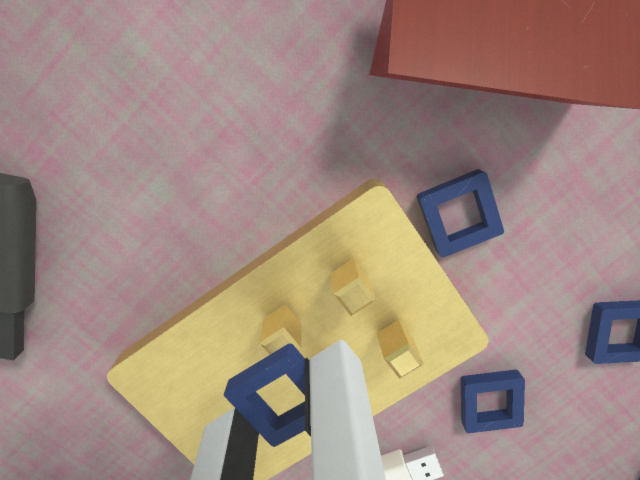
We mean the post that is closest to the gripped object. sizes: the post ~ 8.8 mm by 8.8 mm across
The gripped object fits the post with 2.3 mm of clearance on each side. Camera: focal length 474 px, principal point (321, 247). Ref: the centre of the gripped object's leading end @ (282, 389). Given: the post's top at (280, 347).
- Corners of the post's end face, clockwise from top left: (264, 345), (282, 334), (295, 349), (278, 361)
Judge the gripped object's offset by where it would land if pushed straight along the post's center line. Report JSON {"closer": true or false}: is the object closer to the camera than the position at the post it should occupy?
{"closer": false}
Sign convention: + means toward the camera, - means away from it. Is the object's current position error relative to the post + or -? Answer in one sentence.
The error is -.
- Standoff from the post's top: 10.8 mm
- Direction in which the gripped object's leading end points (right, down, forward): [0.03, -0.37, 0.93]
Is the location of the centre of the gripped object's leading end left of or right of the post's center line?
Right
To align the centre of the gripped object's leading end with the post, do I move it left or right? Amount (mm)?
Left, 1.6 mm
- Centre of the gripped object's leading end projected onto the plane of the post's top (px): (284, 366)
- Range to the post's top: 14.1 cm
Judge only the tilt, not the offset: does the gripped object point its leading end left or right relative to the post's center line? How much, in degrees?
Right, 4 degrees
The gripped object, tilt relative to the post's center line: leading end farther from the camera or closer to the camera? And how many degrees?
Closer, 3 degrees
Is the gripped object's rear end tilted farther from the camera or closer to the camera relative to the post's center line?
Farther
